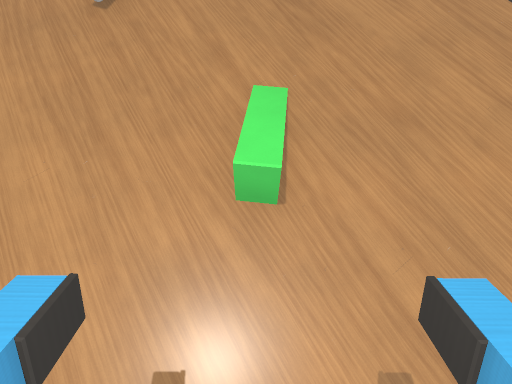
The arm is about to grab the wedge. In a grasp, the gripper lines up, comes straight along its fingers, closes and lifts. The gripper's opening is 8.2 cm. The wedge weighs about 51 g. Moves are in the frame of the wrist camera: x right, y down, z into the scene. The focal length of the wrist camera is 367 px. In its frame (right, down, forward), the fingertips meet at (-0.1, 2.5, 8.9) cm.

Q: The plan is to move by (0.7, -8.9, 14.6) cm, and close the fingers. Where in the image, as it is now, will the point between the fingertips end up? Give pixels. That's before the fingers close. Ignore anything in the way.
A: (265, 92)

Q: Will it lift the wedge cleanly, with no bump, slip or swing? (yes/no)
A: no
